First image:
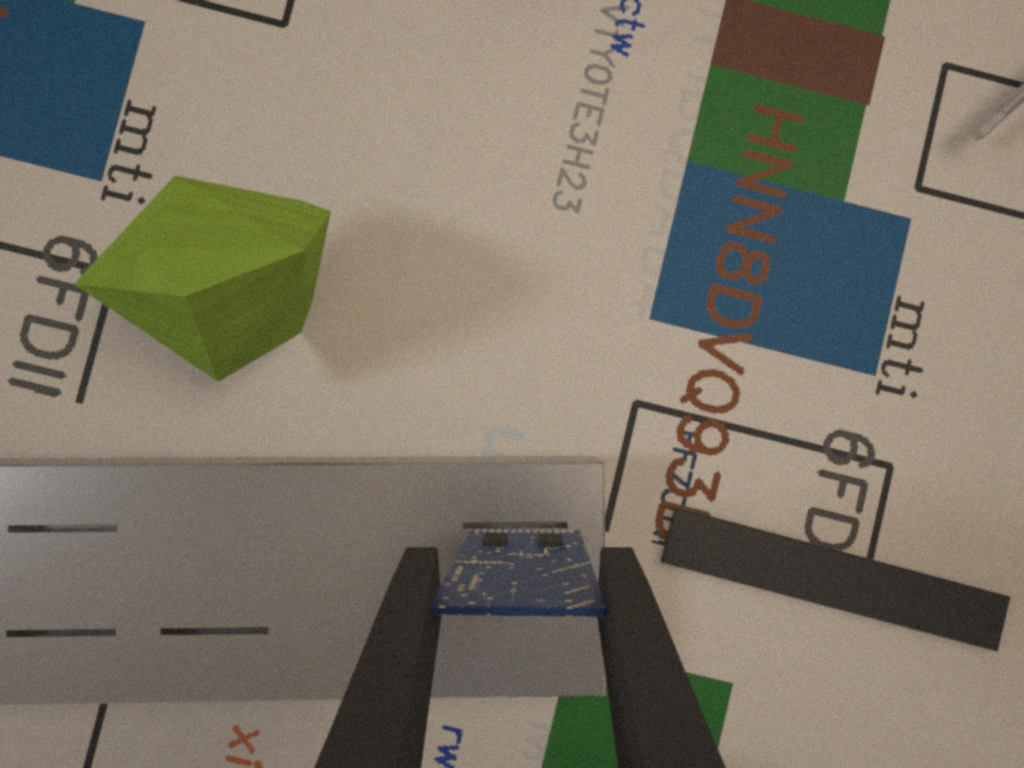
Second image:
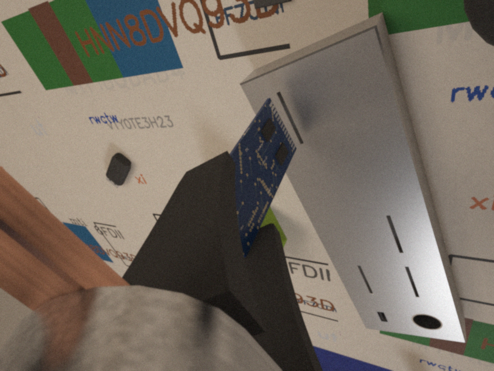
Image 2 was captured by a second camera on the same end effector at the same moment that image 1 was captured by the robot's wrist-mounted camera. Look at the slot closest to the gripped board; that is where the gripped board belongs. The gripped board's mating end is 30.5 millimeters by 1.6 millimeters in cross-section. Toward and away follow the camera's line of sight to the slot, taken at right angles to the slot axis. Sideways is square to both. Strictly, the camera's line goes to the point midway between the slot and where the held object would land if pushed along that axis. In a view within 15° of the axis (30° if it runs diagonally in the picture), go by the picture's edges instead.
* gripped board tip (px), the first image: (525, 532)
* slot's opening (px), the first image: (515, 525)
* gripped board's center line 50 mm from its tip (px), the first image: (520, 581)
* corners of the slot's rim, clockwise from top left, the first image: (463, 522), (567, 522), (567, 528), (463, 529)
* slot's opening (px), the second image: (290, 119)
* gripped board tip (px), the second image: (282, 124)
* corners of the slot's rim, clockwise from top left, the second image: (276, 93), (279, 91), (303, 143), (300, 144)
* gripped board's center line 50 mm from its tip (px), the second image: (244, 193)
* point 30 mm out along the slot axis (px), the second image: (270, 150)
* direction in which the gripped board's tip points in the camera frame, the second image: [0.38, -0.67, 0.64]
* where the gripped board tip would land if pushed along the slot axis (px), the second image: (288, 115)
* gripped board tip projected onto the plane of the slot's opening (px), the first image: (523, 525)

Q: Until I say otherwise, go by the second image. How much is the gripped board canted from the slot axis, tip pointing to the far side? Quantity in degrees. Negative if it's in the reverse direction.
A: -2

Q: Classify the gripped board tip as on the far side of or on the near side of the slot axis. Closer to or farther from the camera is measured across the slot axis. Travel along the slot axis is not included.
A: near side

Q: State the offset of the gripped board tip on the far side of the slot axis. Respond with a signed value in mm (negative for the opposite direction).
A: -1.4
